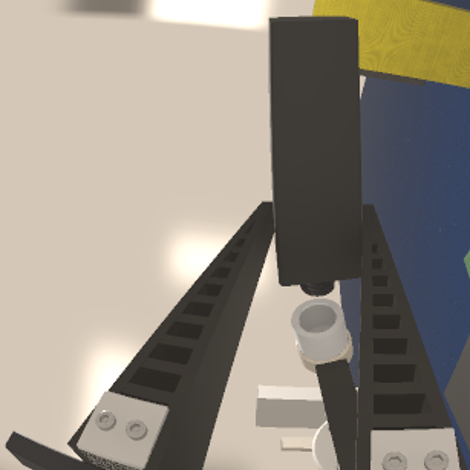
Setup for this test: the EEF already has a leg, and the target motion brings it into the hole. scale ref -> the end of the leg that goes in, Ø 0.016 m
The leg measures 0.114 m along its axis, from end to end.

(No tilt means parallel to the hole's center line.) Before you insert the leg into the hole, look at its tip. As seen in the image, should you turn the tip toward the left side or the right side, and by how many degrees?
The right side, 7.4 degrees

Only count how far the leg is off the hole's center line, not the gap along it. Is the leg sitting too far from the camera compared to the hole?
Yes

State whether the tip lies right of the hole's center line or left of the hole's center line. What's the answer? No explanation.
Right

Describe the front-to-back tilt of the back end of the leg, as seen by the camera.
Leaning away from the camera

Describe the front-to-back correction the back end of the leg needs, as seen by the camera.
Leaning toward the camera

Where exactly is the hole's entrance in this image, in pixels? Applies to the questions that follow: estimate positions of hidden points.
(317, 317)

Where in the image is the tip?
(317, 285)

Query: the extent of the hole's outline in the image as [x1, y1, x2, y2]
[298, 303, 335, 331]

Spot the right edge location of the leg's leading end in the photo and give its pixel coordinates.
(333, 284)

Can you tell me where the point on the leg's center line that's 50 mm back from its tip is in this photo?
(313, 186)

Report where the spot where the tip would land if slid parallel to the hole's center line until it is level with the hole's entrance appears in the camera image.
(320, 299)

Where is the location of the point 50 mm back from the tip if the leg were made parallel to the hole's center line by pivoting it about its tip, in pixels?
(298, 193)

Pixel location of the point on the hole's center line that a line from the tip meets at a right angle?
(313, 303)
